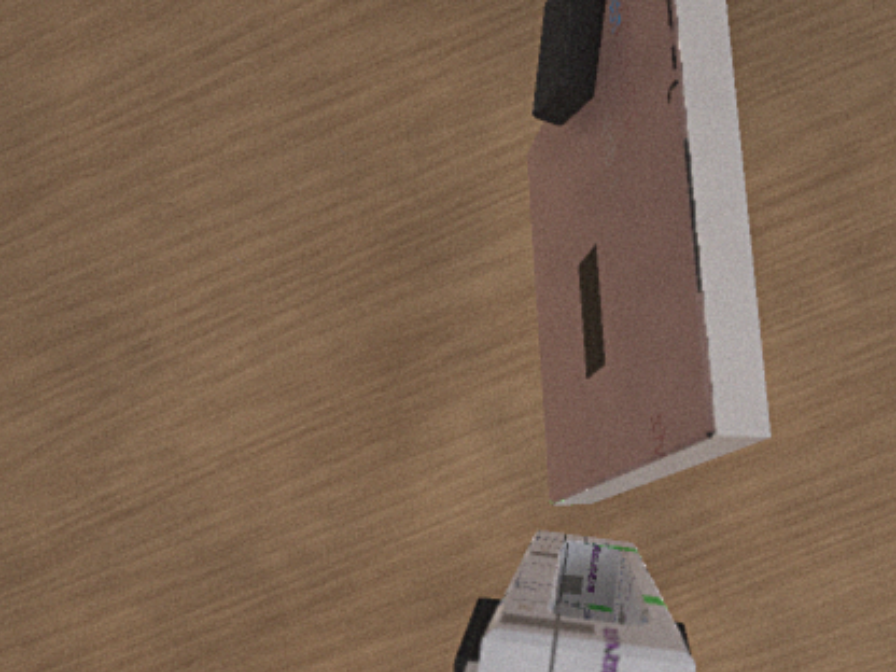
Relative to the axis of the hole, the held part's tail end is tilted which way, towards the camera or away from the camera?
away
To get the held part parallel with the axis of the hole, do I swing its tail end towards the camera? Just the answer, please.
yes
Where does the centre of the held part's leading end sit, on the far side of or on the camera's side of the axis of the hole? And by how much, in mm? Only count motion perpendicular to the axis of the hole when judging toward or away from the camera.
Hard to tell from this view: probably between 7.0 mm to the camera's side and 4.0 mm to the far side. A closer look or another angle would help.
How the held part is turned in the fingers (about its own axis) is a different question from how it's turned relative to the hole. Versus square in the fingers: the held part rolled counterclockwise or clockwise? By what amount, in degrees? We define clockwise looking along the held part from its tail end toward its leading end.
0°
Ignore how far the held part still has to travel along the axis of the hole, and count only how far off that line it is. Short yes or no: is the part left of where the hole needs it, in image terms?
No
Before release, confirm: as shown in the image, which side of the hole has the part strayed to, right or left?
Right
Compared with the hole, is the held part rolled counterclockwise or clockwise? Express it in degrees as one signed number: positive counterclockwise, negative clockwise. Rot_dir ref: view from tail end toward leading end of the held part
22
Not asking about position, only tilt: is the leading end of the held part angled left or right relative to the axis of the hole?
right
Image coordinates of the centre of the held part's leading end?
(636, 478)
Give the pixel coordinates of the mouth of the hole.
(595, 571)
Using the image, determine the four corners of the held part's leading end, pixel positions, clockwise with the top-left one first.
(550, 505), (714, 435), (770, 437), (589, 504)
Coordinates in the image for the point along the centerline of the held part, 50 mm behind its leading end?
(618, 257)
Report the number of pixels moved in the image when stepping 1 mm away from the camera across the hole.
0.9
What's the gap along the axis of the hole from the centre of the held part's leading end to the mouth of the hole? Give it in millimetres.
21.0 mm
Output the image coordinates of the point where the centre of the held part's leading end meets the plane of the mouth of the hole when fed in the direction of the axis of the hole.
(622, 574)
